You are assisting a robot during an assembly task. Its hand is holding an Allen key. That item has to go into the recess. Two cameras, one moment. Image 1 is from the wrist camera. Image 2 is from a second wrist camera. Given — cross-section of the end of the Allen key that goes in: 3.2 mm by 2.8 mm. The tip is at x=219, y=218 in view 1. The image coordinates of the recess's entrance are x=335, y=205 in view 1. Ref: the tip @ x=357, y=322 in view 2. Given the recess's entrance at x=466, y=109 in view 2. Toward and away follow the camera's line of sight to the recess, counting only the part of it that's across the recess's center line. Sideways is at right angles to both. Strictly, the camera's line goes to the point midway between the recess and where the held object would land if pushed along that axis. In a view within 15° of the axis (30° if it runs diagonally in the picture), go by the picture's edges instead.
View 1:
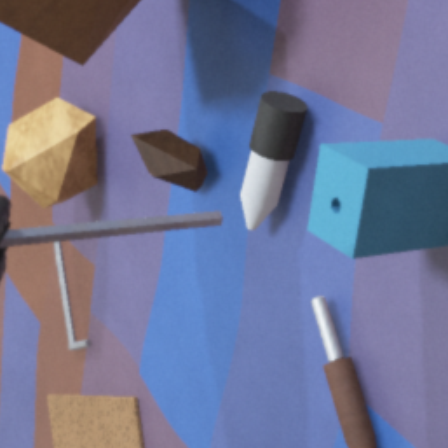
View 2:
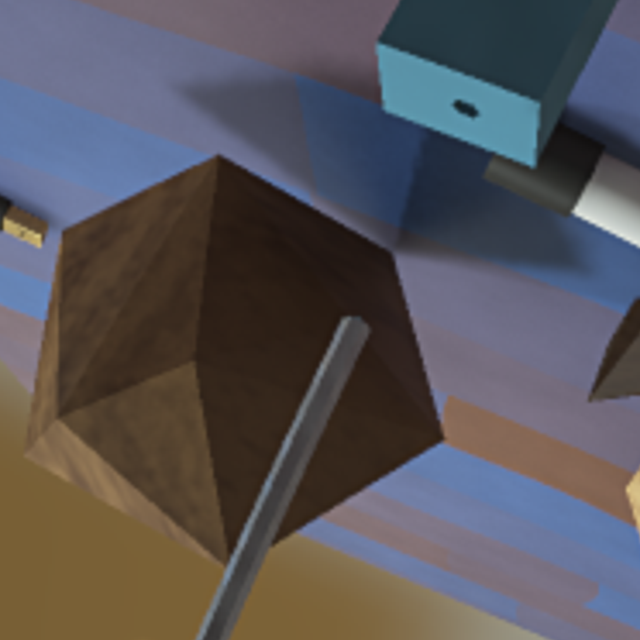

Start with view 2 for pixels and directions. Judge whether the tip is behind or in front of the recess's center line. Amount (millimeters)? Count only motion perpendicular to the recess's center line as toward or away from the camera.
in front, 0.7 mm

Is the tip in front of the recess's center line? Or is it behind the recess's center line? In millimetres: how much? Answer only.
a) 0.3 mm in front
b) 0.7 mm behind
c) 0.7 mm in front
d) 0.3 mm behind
c

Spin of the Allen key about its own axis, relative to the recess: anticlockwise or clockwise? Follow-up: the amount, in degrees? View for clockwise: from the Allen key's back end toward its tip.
Unclear from this view: somewhere between 26° clockwise and 8° anticlockwise. A closer look or another angle would help.

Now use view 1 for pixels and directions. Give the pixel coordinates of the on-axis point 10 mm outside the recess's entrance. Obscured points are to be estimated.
x=296, y=209

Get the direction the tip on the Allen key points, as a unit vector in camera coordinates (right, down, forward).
[0.82, -0.09, 0.56]

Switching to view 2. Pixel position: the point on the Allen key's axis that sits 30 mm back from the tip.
x=240, y=574

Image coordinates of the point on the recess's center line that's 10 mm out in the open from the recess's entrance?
x=429, y=180

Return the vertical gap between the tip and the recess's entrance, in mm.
28.7 mm

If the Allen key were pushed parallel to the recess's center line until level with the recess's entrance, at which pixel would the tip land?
x=466, y=106

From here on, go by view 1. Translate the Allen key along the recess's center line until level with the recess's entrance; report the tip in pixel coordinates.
x=337, y=206
